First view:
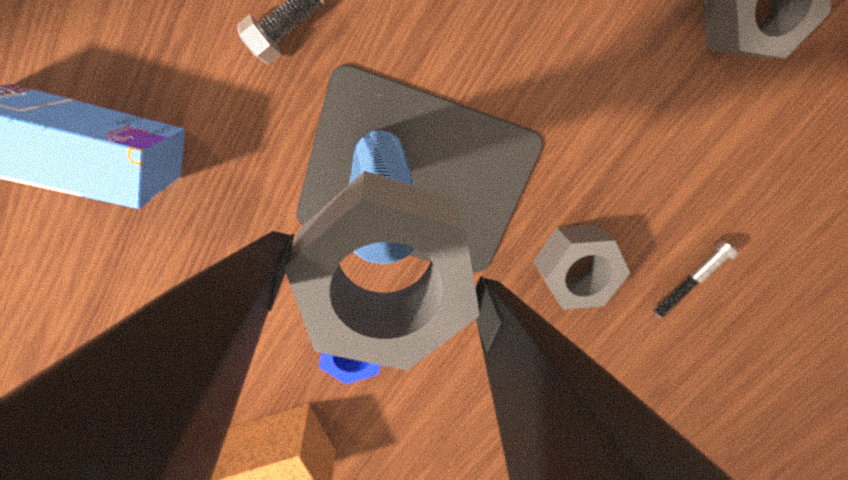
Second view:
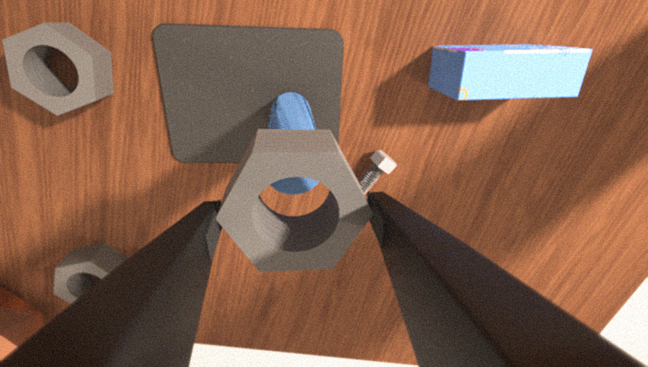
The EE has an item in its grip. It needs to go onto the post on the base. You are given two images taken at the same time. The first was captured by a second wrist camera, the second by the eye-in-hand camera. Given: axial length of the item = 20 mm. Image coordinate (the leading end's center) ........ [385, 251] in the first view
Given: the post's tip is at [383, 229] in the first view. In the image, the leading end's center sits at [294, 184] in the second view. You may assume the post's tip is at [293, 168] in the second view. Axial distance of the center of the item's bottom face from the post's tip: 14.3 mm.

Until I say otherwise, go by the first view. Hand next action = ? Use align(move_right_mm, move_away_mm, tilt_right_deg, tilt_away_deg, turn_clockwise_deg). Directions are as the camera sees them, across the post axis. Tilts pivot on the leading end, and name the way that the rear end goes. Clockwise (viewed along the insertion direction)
align(0.0, -0.1, 0, 0, 0)
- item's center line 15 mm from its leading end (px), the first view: [386, 280]
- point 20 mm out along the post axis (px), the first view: [385, 261]
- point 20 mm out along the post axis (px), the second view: [294, 192]
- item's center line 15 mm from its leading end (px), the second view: [295, 206]
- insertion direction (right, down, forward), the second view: [-0.10, -0.43, 0.90]
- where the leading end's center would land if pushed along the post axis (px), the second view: [293, 167]
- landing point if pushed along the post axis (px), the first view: [383, 229]
